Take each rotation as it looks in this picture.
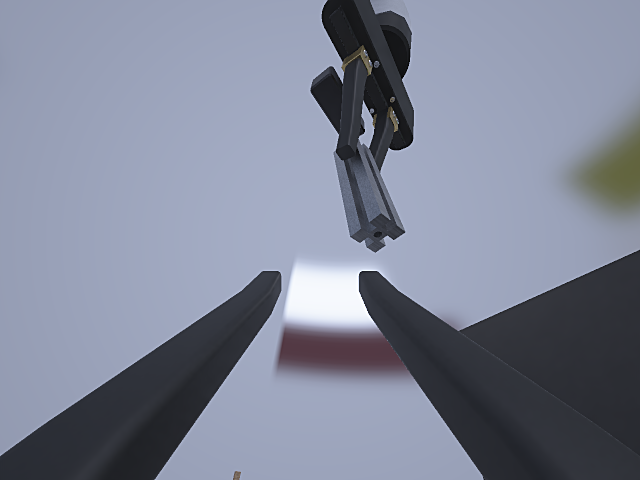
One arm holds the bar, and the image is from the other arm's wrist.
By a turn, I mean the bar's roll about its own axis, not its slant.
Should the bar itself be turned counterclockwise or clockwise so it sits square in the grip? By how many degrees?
13 degrees clockwise
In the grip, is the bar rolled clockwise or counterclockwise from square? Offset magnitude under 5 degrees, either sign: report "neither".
Counterclockwise
